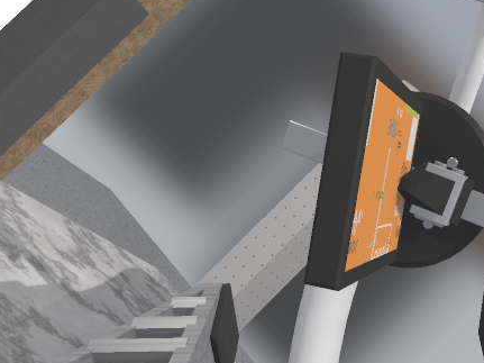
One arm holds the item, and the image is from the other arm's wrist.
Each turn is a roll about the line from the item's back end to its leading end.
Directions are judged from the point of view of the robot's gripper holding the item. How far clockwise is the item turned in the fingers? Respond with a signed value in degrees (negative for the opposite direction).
11.3
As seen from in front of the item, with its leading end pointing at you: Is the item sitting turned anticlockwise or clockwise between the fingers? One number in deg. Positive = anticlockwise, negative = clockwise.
11.3
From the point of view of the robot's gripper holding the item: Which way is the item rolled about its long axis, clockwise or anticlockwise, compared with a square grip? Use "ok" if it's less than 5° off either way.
Clockwise
